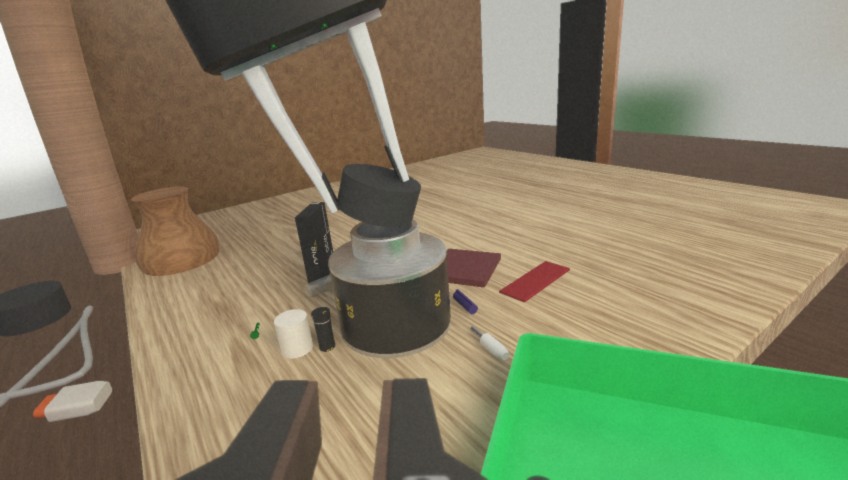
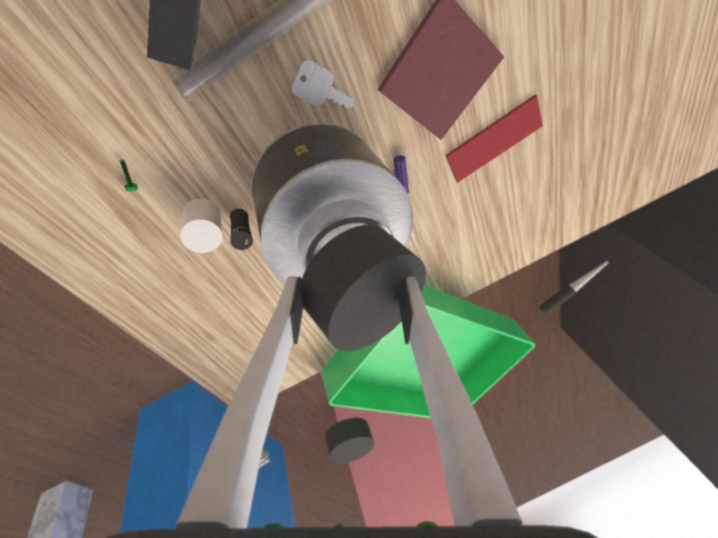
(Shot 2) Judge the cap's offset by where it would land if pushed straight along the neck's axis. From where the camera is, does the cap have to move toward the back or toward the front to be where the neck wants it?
back
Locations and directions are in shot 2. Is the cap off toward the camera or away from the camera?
toward the camera
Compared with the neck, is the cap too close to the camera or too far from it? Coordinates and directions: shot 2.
Too close
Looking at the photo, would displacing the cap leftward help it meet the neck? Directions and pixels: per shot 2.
No
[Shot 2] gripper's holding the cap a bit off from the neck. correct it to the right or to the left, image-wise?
to the right
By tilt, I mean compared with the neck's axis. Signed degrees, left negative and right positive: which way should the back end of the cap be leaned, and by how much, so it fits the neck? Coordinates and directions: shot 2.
-16.1°
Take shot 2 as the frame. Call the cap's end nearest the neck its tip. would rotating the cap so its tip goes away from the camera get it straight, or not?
yes
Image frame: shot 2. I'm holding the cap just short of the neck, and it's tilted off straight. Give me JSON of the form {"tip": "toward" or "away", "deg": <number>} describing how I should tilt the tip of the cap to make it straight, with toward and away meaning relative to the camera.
{"tip": "away", "deg": 11.0}
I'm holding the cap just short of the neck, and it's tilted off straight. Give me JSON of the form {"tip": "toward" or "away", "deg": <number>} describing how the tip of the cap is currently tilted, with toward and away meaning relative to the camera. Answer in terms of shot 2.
{"tip": "toward", "deg": 11.0}
